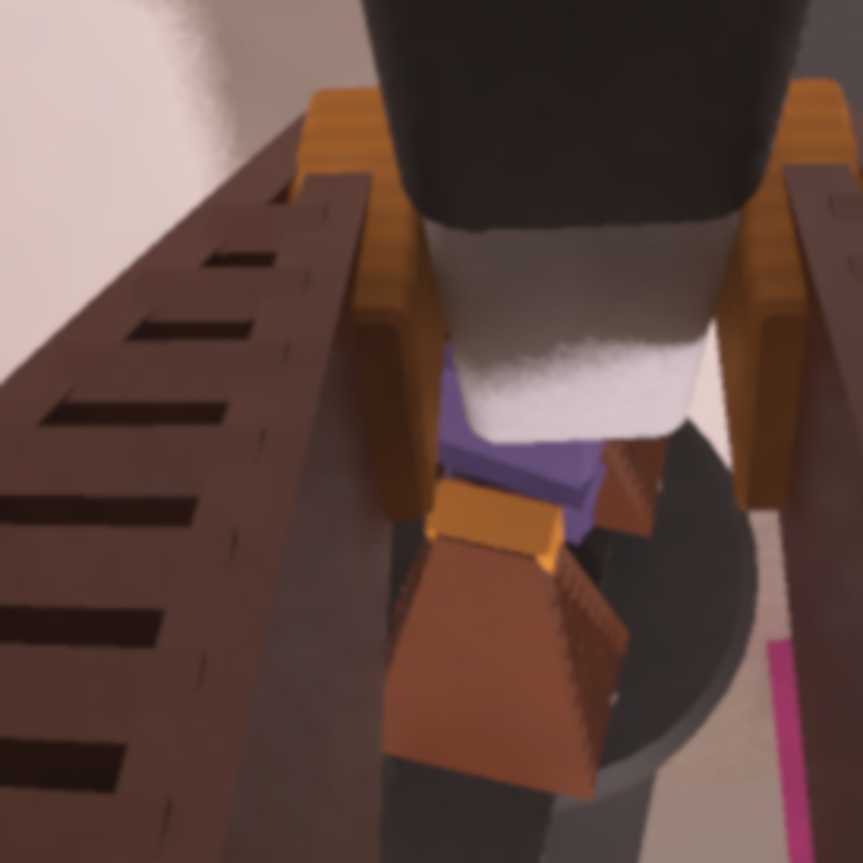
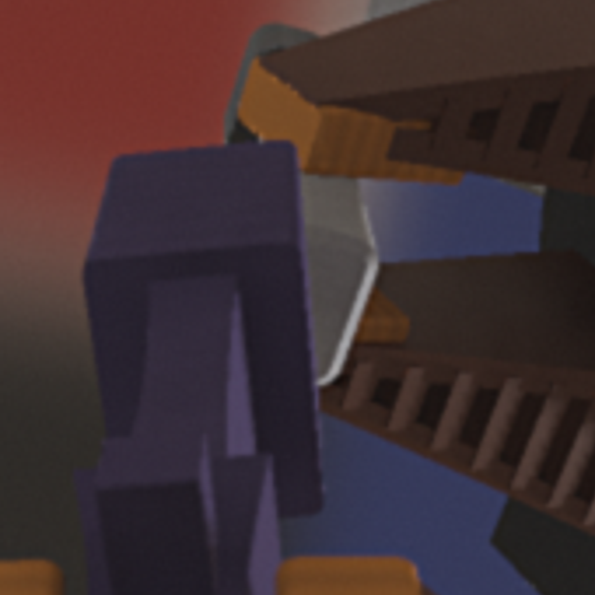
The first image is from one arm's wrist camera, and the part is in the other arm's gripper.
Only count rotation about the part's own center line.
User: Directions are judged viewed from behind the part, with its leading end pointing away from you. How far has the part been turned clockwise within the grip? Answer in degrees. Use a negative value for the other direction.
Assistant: -7

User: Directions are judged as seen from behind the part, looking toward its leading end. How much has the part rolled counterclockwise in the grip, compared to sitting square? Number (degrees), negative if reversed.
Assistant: 7
